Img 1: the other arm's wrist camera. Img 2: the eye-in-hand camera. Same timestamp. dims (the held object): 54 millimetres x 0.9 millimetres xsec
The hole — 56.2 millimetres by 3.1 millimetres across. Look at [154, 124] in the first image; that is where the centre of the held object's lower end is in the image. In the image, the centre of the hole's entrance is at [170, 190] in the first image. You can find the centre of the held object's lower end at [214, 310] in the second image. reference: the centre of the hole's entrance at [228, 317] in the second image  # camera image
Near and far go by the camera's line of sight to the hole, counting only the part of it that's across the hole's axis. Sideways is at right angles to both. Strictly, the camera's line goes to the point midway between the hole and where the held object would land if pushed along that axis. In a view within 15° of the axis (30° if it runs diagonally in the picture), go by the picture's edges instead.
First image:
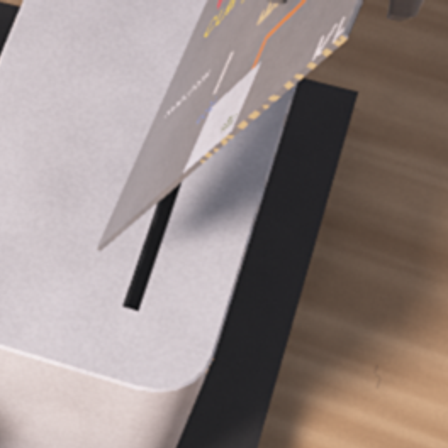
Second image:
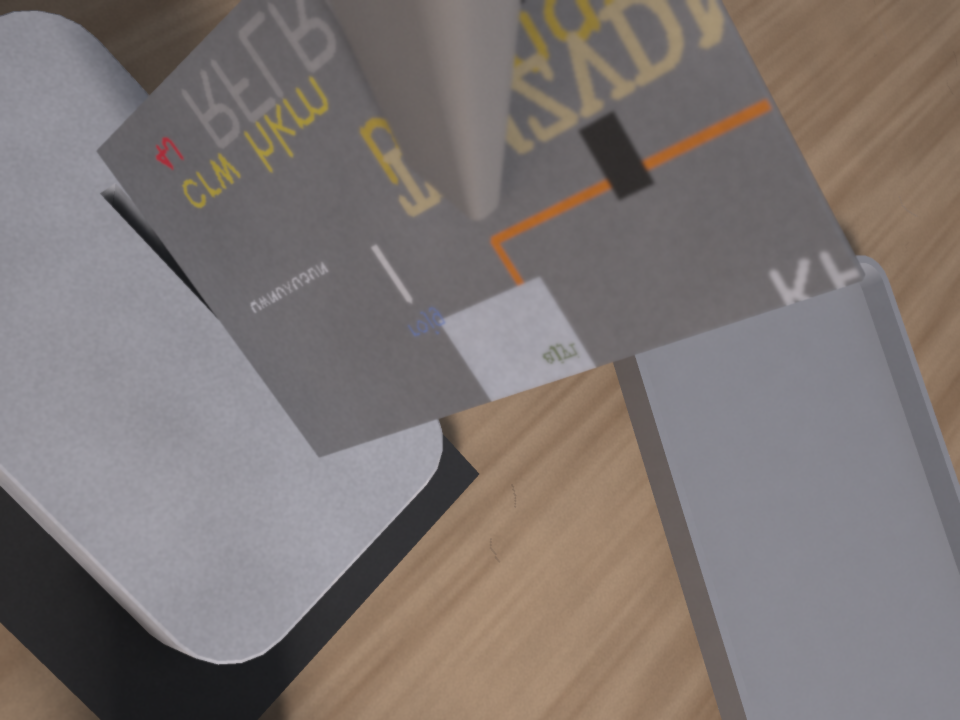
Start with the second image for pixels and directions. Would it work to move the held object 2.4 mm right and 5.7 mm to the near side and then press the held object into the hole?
Not yet. That move goes the wrong way. Tilt the held object's rear end 15° left and 12° to the near side, pivoting on its tip. Roll it 3° counterclockwise, as seen from its rear end. Move the held object 2.4 mm right and 5.7 mm to the far side. Then guide it straight in.
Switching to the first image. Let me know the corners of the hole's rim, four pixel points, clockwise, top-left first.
[199, 78], [215, 82], [138, 311], [122, 306]
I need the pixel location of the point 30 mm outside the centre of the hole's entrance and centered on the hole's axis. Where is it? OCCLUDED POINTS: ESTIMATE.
[201, 87]
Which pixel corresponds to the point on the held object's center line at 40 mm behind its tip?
[253, 25]
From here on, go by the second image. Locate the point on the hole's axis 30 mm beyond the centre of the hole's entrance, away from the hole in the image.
[265, 258]
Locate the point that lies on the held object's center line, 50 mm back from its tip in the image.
[436, 175]
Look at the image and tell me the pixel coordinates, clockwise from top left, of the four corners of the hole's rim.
[99, 193], [115, 182], [350, 434], [338, 447]
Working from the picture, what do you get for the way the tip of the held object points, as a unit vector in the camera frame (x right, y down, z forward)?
[-0.68, 0.26, 0.68]
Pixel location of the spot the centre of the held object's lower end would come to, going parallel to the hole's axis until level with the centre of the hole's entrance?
[198, 338]
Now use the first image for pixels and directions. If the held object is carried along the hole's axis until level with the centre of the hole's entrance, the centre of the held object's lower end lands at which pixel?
[139, 180]
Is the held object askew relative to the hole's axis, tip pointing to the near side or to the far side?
Far side
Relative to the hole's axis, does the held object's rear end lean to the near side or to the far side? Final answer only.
Near side
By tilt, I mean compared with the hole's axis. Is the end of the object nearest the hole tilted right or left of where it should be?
left
